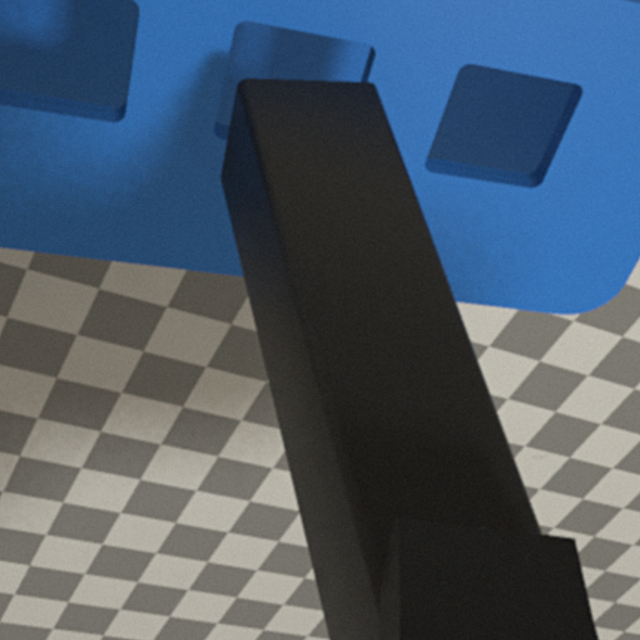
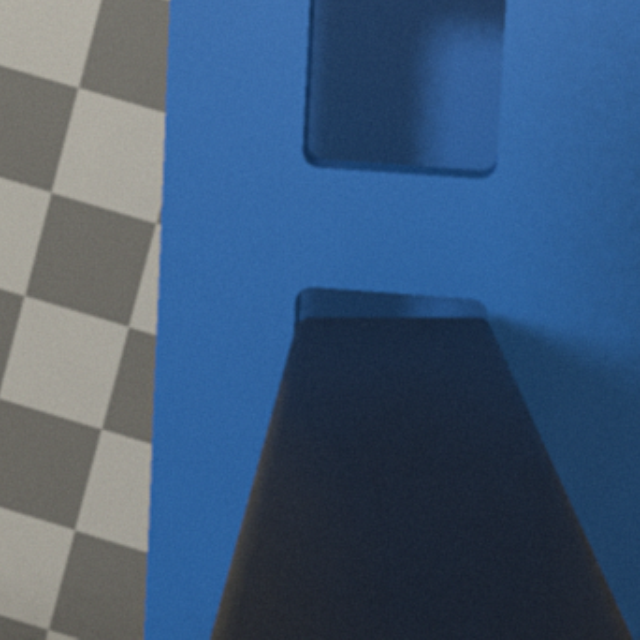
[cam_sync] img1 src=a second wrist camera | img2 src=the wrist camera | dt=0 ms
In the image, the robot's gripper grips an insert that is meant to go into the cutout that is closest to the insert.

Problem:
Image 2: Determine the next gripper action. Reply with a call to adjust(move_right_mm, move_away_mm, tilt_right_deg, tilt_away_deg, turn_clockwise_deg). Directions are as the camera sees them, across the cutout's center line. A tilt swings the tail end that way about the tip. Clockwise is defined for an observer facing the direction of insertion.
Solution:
adjust(-0.9, 0.2, -4, 11, 3)
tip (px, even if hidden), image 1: (295, 127)
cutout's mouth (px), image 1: (293, 93)
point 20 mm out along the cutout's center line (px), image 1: (305, 199)
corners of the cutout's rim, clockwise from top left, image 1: (236, 18), (378, 45), (344, 158), (211, 138)
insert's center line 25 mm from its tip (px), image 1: (345, 294)
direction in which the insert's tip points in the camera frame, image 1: [-0.28, -0.78, 0.57]
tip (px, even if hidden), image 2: (392, 415)
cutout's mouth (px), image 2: (387, 387)
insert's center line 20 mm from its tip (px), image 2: (397, 489)
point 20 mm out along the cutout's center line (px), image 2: (360, 498)
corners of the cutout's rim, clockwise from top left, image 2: (295, 285), (489, 300), (478, 488), (287, 473)
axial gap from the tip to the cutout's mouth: 6 mm
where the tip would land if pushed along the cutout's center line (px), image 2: (398, 387)
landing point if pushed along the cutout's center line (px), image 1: (292, 99)
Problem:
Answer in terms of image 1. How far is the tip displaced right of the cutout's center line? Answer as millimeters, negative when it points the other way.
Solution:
0
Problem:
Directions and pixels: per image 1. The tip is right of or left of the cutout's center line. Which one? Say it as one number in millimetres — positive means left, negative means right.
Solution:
0
